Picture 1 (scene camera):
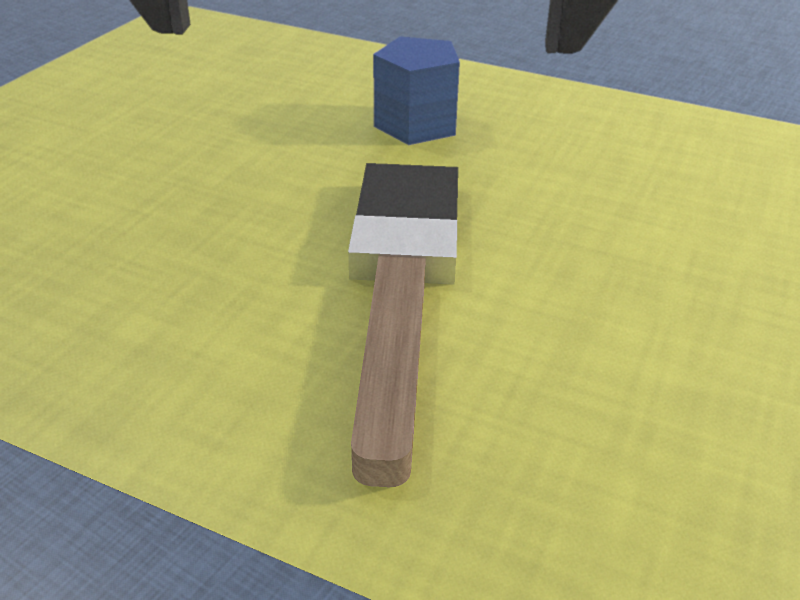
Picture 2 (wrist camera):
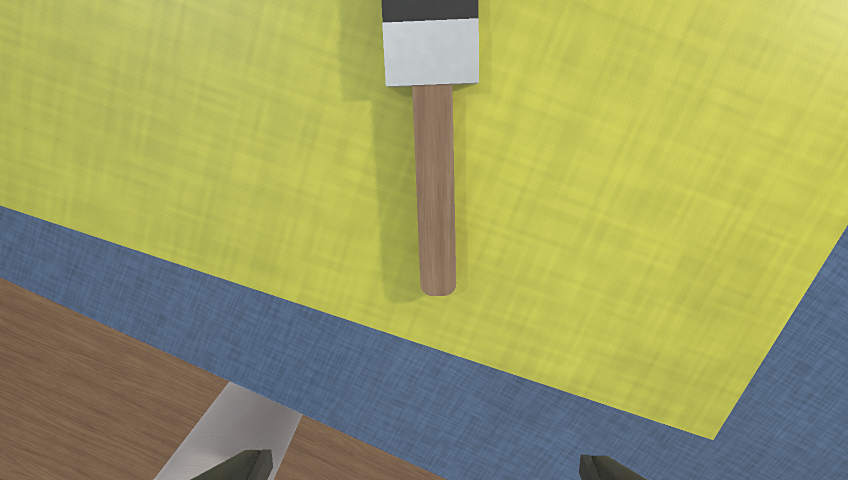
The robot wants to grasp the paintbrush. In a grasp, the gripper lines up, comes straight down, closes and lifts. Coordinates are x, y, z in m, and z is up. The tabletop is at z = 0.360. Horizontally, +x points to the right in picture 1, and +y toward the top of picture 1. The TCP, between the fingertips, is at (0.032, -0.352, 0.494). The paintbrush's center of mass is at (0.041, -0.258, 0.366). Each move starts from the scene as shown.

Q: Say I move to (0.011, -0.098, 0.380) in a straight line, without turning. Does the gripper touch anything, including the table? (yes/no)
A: yes

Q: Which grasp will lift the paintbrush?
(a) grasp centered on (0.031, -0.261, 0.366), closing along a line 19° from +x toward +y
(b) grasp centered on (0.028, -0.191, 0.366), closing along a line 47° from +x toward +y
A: (a)

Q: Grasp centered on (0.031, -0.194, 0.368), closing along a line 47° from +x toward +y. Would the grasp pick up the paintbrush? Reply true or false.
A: false

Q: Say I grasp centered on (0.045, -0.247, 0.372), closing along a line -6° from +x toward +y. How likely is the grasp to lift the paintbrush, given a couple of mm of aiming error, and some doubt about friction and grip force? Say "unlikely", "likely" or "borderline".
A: borderline

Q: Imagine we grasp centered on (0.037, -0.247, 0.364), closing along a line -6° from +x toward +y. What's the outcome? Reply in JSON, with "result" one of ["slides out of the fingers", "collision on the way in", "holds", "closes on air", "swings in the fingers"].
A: {"result": "holds"}

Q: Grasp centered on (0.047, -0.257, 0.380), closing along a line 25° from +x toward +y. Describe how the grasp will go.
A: The fingers miss it, and close on air.
